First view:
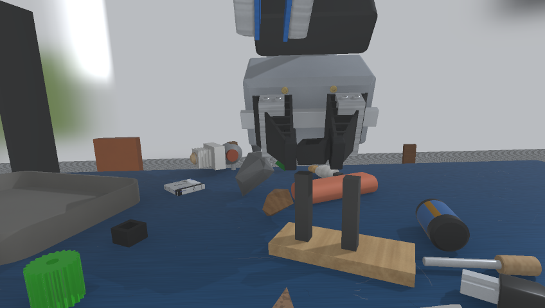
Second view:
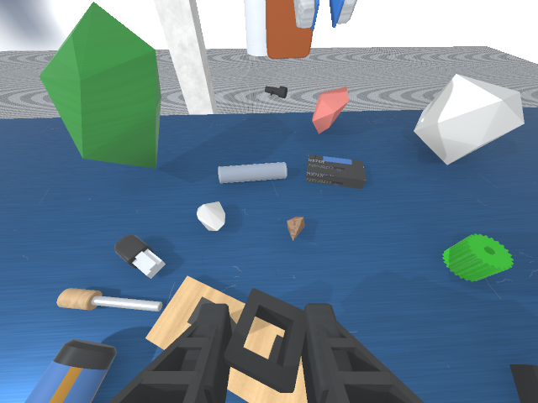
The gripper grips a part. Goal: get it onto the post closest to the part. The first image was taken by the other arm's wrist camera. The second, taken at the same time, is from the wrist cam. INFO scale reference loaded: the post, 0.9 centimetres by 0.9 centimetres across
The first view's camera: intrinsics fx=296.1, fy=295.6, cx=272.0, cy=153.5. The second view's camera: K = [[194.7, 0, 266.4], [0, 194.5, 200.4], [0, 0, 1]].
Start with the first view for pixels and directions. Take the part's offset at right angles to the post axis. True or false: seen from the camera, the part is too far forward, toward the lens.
True
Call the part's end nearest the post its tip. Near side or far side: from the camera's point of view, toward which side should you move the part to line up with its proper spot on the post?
Far side
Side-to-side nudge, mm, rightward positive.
-6.9 mm
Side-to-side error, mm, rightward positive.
6.9 mm
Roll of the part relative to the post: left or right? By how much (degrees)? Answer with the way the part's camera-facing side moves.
Right, 2°
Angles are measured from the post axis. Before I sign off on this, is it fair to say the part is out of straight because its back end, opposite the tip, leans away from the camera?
No
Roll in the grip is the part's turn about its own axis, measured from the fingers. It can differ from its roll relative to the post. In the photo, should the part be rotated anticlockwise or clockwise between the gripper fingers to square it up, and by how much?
It should be rotated 21° anticlockwise between the fingers.
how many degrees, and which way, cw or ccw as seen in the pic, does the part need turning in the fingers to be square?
21° ccw
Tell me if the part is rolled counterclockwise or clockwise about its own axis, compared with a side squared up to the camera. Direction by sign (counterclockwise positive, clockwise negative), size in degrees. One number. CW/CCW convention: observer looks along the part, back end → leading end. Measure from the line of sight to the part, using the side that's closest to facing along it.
-17
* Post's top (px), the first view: [303, 172]
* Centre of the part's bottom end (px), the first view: [314, 160]
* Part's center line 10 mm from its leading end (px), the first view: [312, 144]
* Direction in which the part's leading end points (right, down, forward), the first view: [0.17, 0.95, 0.28]
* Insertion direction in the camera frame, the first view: [0.02, 0.98, 0.20]
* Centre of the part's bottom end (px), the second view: [263, 341]
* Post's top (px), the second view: [284, 356]
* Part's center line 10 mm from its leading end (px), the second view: [269, 334]
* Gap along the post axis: 9.0 mm
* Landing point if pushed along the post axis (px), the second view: [264, 343]
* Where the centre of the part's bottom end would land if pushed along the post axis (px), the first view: [314, 174]
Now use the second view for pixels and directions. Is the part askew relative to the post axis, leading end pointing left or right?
Left
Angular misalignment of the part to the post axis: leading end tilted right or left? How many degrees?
Left, 8°
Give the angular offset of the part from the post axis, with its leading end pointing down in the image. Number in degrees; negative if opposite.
5
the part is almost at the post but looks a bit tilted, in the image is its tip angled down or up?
its tip is angled down.
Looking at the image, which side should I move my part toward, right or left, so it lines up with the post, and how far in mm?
Right, 6.6 mm
